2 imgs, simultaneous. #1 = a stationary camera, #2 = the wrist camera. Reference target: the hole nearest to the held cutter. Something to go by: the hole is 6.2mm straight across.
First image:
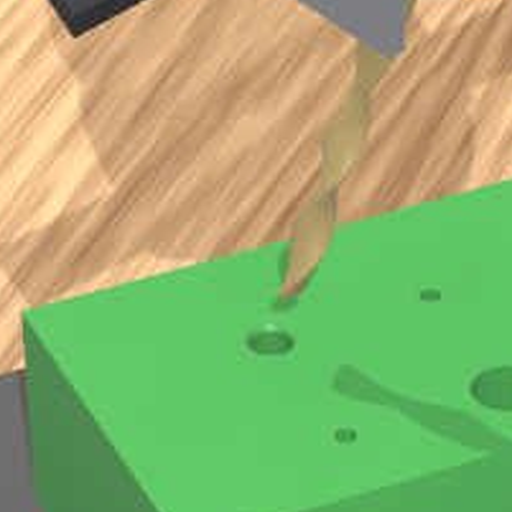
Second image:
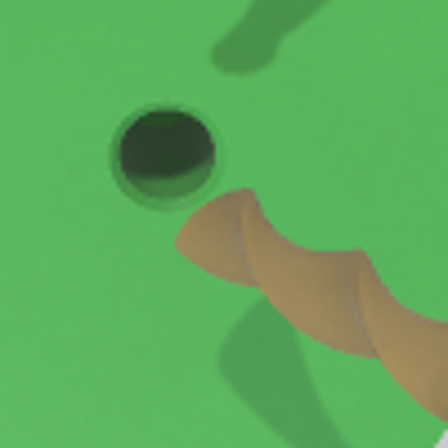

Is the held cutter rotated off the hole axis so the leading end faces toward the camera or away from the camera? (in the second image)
Toward

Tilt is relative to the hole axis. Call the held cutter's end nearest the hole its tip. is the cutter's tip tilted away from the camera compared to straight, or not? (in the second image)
no

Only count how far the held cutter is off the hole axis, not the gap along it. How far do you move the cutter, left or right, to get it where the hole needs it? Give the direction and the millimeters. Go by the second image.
2.1 mm left

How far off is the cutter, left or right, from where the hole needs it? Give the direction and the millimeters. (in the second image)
2.1 mm right

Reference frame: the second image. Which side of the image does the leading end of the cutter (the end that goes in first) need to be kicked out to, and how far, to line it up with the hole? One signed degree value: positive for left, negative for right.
-21.0°

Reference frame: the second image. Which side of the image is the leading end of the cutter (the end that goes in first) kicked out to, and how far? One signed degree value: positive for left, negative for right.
21.0°

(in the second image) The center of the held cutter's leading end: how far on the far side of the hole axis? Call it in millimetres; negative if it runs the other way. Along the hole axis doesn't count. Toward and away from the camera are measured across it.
+2.1

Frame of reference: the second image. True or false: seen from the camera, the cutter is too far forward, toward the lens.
False
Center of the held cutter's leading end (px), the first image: (290, 291)
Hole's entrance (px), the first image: (271, 339)
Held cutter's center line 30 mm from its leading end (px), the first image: (358, 100)
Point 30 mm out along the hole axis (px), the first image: (266, 160)
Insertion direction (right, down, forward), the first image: [0.01, 0.80, 0.60]
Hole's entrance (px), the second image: (168, 157)
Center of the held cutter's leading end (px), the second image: (213, 221)
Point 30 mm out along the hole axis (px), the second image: (192, 306)
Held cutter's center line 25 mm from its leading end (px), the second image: (408, 335)
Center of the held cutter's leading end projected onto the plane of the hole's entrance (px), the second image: (205, 182)
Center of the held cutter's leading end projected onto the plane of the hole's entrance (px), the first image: (292, 342)

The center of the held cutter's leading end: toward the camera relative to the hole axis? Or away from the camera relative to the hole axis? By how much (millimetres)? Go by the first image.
Toward, 0.7 mm
